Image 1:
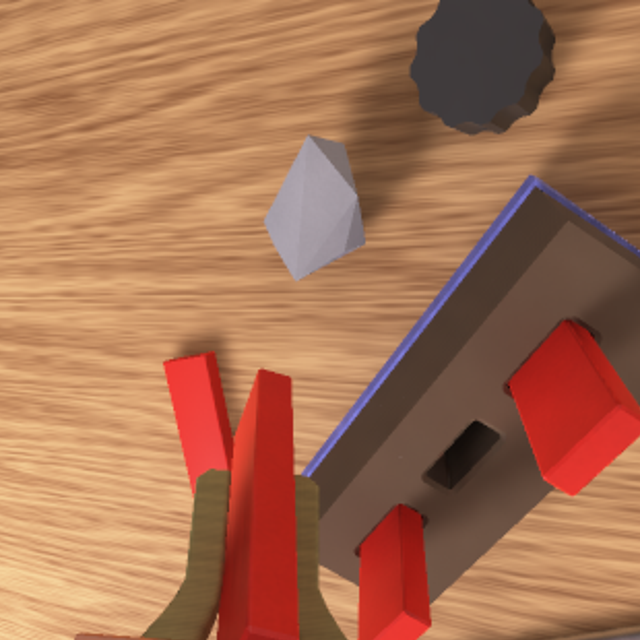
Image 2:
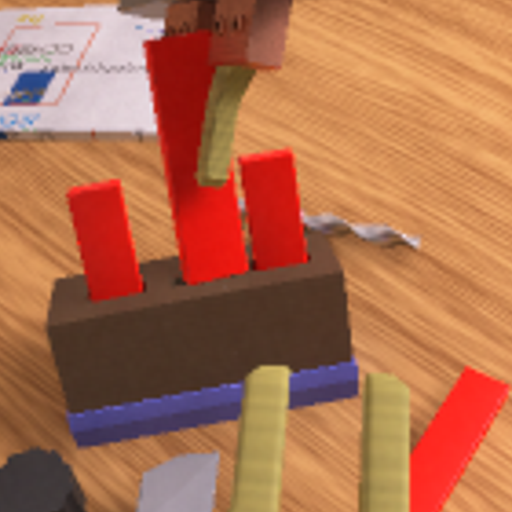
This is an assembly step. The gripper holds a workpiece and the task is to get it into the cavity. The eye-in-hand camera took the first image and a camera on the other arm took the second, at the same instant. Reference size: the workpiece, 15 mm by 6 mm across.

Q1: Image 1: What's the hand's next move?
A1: Swing the workpiece's rear end 6 degrees left and 5 degrees toward the camera, pivoting on its tip. Turn it 12 degrees clockwise, as seen from its rear end. Shift the workpiece 37 mm right and 20 mm away from the camera. Then push it straight in.

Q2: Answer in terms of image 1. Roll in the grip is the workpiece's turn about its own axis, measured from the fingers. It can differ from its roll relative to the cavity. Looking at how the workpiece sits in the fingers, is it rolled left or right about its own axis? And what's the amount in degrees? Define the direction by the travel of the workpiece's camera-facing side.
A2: right, 14 degrees
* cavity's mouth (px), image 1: (462,458)
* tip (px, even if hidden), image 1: (262,407)
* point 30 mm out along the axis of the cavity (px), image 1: (481,550)
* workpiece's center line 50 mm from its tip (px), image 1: (254,622)
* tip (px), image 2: (216,276)
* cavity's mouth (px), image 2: (198,275)
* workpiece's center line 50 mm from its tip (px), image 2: (182,69)
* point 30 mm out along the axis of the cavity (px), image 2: (180,177)
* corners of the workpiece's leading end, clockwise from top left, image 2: (185,281), (240,268), (246,272), (190,285)
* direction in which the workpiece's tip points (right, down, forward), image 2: [0.13, 0.90, 0.41]
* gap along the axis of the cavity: 17 mm
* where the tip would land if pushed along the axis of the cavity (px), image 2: (226,337)
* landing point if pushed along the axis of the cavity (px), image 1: (273,369)
